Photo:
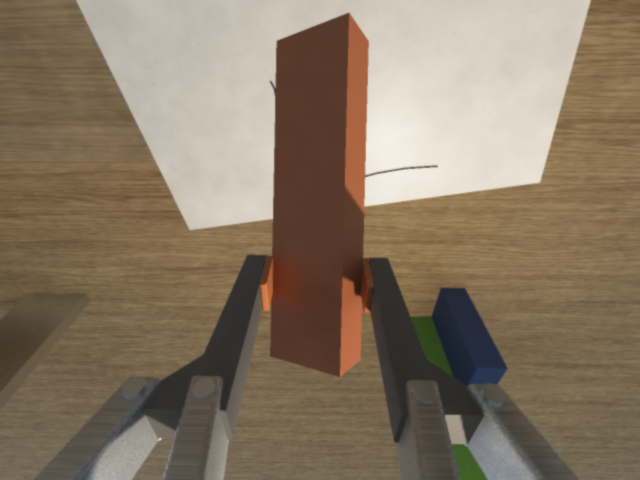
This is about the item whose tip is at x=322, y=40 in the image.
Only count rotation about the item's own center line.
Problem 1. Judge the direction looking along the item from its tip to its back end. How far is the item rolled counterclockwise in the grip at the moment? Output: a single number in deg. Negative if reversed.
-31

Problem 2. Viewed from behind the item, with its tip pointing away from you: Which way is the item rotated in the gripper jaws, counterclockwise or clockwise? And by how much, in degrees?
counterclockwise, 31 deg

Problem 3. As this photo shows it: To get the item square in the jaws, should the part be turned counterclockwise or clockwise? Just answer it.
clockwise

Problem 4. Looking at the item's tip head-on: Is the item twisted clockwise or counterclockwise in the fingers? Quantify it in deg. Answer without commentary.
clockwise, 31 deg
